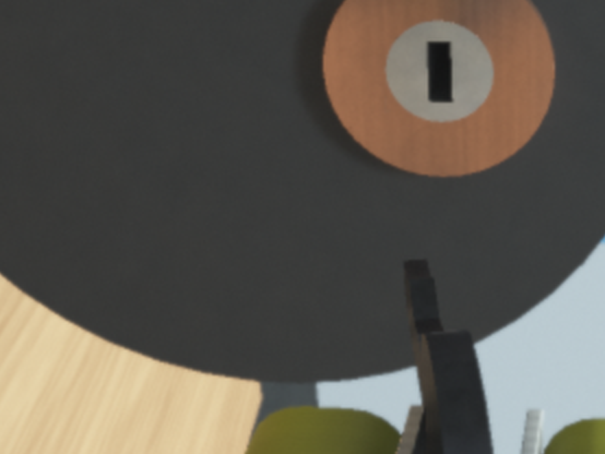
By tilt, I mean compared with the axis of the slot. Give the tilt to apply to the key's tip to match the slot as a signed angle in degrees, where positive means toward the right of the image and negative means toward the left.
+9°
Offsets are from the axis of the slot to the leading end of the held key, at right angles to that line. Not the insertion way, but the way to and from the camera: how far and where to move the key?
7 mm closer to the camera
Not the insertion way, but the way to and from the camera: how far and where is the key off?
7 mm too far from the camera
